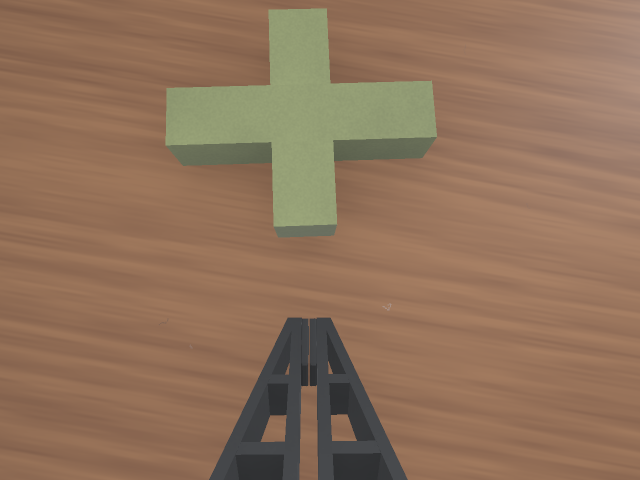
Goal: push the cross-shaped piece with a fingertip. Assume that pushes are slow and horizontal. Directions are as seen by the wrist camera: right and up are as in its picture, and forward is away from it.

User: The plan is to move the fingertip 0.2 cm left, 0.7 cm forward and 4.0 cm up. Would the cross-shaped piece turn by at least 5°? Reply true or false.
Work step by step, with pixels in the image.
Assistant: The push goes from [309, 328] to [301, 180].
In the image, it goes mostly up.
The center of mass is at [302, 125]. Projected to the push's height, it's at [301, 119].
The push's line passes through the center of mass.
Pushing up, through the center of mass, slides it with almost no turn.
Answer: false

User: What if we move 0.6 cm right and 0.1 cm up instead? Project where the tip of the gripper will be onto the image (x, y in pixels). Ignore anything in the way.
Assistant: [330, 325]
